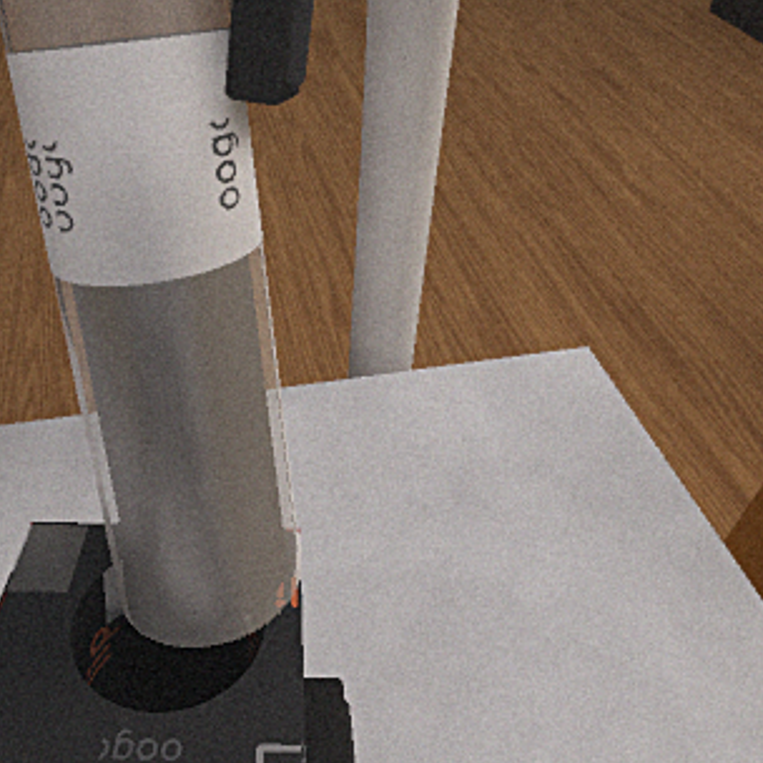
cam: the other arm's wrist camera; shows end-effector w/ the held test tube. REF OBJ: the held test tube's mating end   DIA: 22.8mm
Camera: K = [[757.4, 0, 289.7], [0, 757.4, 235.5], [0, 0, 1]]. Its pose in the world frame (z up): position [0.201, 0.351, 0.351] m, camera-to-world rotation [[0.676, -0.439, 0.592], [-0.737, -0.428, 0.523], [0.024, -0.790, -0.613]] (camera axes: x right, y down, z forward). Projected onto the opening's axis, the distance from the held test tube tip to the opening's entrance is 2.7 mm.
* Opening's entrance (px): (169, 619)
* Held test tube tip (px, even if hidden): (212, 580)
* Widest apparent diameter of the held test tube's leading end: 166 px
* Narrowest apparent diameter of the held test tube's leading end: 113 px
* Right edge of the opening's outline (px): (265, 611)
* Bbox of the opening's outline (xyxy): [71, 545, 265, 712]
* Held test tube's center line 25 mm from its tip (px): (184, 405)
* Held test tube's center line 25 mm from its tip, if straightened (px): (212, 417)
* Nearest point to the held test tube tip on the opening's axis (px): (169, 603)
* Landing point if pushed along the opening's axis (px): (212, 595)

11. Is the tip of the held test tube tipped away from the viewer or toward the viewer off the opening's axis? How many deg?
7° toward

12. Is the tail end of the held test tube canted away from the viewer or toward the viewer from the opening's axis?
Away

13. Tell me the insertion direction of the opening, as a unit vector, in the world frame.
[-0.20, -0.16, -0.97]

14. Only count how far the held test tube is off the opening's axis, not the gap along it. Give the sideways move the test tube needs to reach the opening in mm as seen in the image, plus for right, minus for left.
-5 mm

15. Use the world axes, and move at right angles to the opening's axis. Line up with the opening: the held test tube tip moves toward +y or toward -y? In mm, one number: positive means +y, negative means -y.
+1

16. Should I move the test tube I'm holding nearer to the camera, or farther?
I should move it nearer.
